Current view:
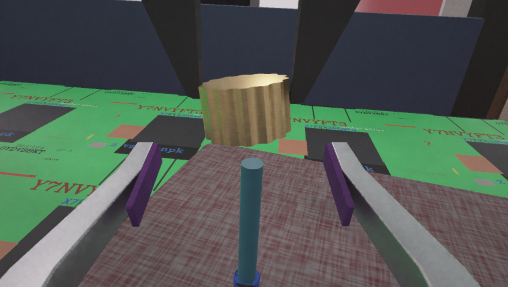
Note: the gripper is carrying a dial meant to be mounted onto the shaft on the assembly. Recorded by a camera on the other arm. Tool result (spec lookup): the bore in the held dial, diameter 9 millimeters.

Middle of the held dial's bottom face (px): (248, 131)
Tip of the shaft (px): (252, 163)
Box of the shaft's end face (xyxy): [241, 157, 263, 169]
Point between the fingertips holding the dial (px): (245, 99)
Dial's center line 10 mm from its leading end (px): (245, 104)
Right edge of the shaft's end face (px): (263, 163)
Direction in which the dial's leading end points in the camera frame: [0.09, 0.93, 0.35]
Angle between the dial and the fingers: 11°
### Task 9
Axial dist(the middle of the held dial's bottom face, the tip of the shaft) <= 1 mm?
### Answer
No
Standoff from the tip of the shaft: 13.9 mm
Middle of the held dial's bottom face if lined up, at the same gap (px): (253, 130)
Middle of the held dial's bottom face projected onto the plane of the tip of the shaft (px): (247, 164)
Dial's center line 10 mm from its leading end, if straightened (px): (249, 105)
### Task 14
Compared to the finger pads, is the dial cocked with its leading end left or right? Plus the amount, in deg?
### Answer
Right, 8°
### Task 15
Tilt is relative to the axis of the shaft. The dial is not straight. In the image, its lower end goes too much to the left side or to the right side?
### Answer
right
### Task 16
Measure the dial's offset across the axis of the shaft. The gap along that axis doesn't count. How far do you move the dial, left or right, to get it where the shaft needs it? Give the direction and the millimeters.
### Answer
2.0 mm right
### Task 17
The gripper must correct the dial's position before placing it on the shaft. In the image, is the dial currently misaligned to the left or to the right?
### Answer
To the left
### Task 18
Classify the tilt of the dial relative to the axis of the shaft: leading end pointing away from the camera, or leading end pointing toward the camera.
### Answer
Toward
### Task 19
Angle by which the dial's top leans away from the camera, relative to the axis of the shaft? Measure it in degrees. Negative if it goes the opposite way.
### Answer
7
